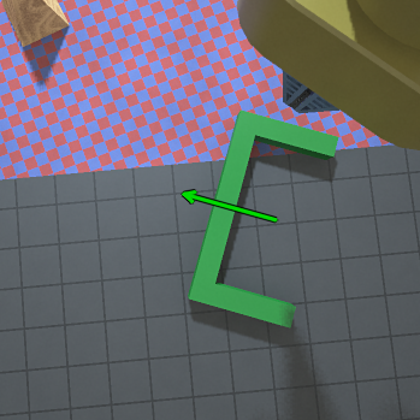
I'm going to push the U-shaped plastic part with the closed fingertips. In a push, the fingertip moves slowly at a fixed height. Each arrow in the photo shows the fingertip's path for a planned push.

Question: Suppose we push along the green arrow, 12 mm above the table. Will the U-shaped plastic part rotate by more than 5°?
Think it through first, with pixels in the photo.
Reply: The push goes from (275, 219) to (184, 194).
In the photo, it goes mostly left.
The center of mass is at (246, 212).
The push's line passes through the center of mass.
Pushing left, through the center of mass, slides it with almost no turn.
Answer: No
